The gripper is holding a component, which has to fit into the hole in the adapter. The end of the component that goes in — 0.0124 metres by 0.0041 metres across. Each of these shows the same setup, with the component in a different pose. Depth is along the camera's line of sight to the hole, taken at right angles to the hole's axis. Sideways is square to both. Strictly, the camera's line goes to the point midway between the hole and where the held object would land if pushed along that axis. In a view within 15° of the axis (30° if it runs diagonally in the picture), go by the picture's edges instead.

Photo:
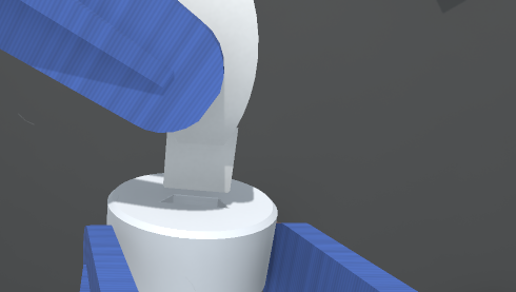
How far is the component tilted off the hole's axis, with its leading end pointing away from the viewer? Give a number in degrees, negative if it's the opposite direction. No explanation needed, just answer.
0
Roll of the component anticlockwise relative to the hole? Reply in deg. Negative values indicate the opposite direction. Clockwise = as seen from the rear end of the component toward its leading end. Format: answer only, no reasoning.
0
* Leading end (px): (196, 186)
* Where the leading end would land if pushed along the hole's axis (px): (195, 200)
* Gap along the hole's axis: 2.9 mm

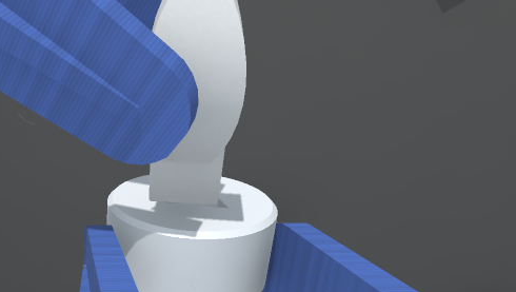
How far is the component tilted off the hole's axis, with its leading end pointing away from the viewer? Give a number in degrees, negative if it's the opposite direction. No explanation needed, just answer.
+14
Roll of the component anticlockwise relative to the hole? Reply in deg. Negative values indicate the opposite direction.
+4
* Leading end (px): (183, 196)
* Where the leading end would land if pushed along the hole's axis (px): (181, 208)
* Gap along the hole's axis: 2.4 mm

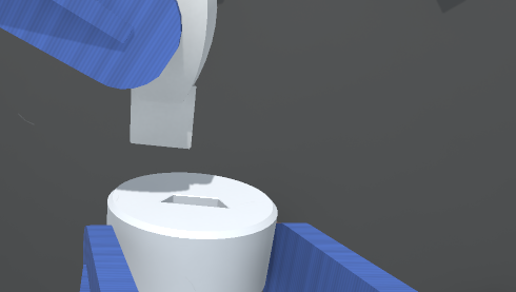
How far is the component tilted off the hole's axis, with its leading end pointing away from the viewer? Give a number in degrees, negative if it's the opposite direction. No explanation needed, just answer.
+5
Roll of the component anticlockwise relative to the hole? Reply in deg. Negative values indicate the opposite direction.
-6
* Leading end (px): (161, 142)
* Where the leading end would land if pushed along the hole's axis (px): (159, 183)
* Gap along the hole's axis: 8.7 mm

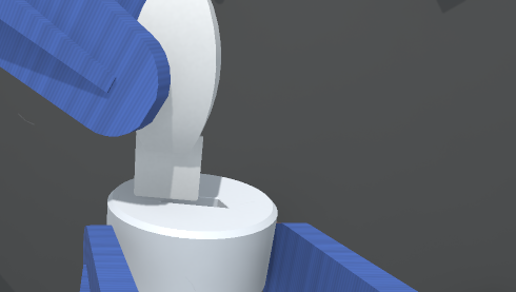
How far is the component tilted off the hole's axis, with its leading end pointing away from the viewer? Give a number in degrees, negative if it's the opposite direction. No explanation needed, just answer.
-4
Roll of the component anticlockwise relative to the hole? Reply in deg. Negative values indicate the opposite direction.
-3
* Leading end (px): (166, 195)
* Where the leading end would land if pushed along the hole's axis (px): (166, 198)
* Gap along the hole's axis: 0.5 mm

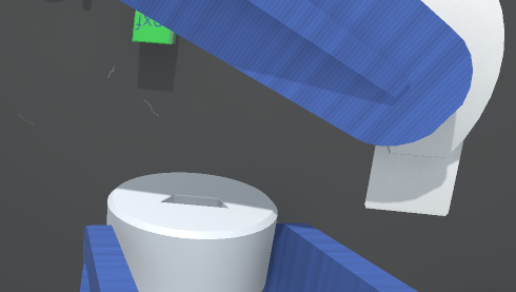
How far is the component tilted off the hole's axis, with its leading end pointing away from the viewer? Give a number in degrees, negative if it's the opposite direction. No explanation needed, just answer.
-18
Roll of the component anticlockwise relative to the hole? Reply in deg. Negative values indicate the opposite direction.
-3
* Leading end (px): (401, 211)
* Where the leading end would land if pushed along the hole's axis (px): (396, 229)
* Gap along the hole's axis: 3.5 mm

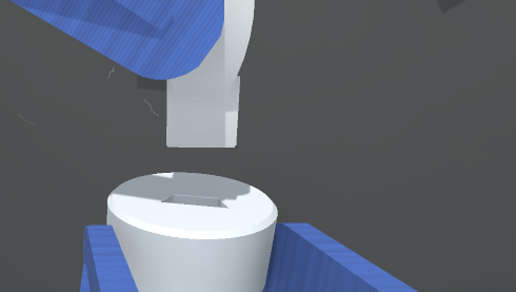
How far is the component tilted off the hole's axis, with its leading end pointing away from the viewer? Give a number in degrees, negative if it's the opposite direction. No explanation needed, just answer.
-3
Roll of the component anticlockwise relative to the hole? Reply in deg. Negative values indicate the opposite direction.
0
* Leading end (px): (201, 145)
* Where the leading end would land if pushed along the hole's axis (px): (195, 200)
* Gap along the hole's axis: 11.1 mm

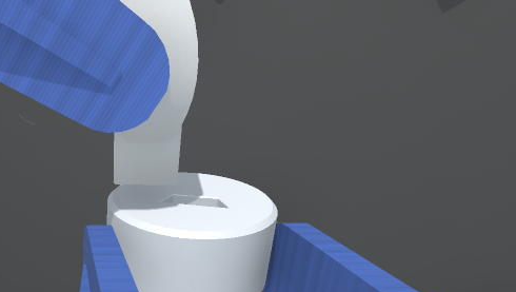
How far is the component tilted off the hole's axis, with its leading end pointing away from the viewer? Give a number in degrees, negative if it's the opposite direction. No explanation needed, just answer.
+6
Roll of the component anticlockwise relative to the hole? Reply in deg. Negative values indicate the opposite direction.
+9
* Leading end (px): (144, 180)
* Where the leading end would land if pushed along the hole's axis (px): (144, 192)
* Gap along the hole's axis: 2.7 mm

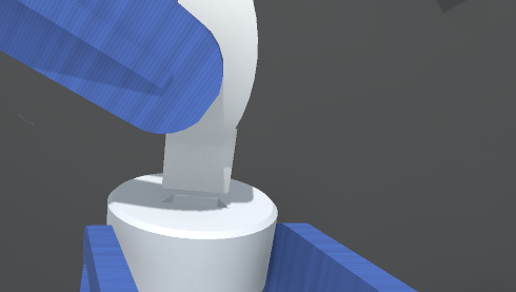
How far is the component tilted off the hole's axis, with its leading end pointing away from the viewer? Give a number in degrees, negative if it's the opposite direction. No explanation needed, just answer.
0
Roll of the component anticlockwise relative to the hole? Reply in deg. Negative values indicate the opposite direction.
0
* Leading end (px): (195, 187)
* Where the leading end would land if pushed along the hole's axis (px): (193, 200)
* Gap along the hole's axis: 2.7 mm
